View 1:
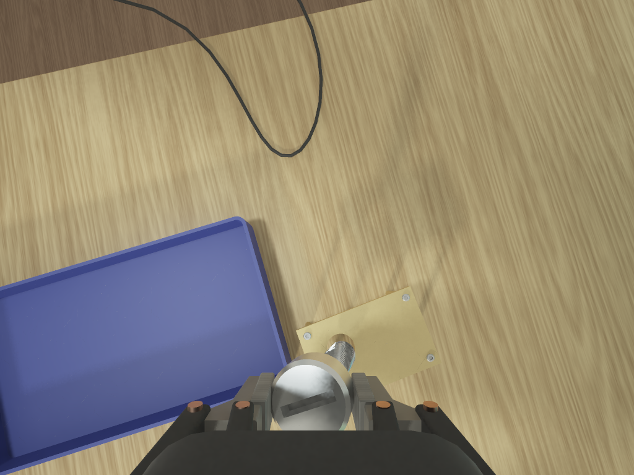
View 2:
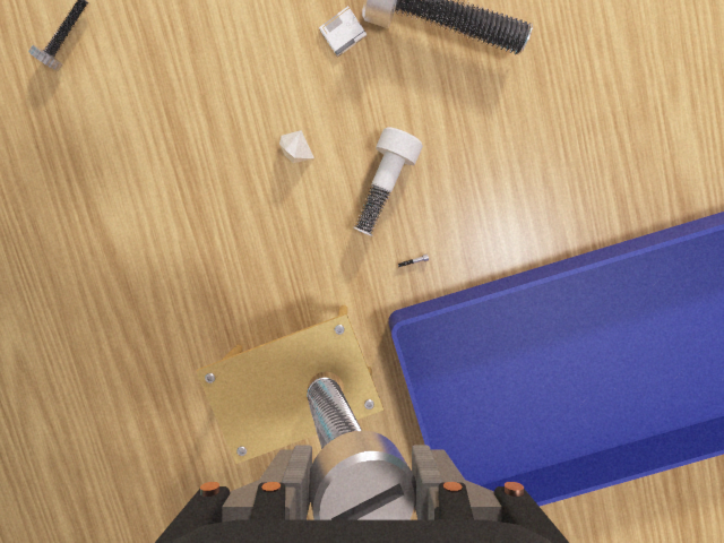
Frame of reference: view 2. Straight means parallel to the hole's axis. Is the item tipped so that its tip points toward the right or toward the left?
Its tip points toward the left.
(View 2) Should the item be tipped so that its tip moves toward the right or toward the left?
Its tip should move toward the right.
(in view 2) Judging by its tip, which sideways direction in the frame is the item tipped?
Left
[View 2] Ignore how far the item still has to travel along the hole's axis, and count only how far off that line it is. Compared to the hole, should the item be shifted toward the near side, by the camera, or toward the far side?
Toward the far side, 1.6 mm.
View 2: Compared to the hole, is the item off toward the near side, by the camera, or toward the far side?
Toward the near side, 1.6 mm.
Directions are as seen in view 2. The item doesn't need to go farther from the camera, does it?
Yes, it does.
